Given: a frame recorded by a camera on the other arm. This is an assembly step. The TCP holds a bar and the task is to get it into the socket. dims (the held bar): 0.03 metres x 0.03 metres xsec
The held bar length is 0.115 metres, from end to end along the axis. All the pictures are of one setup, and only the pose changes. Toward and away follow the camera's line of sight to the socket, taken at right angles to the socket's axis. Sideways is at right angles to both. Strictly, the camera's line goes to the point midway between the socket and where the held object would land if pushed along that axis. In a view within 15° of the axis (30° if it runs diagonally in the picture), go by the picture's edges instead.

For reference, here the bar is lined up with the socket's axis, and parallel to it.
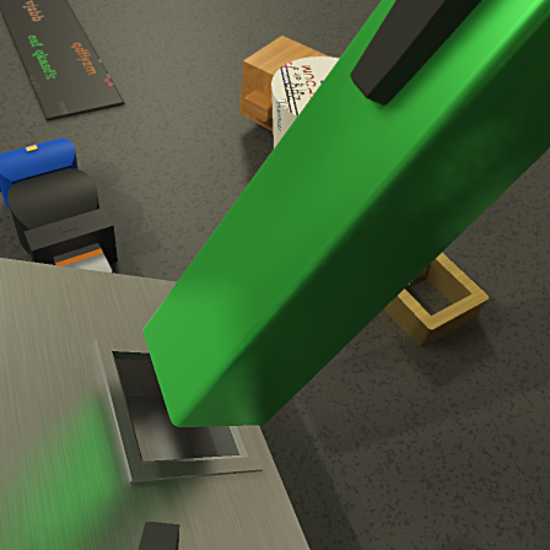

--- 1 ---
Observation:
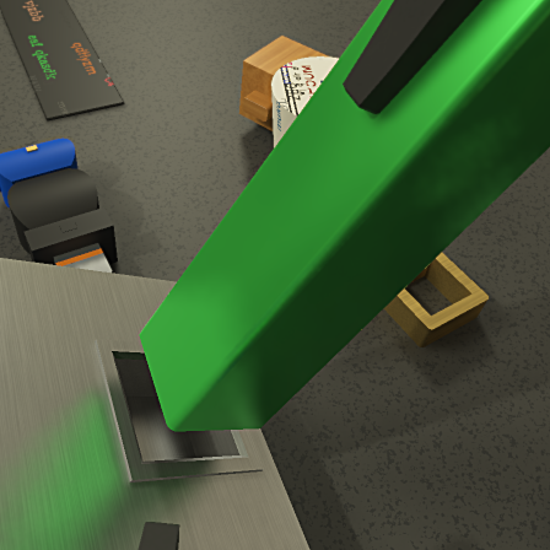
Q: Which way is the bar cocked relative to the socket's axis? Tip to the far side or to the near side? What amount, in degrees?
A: 0°
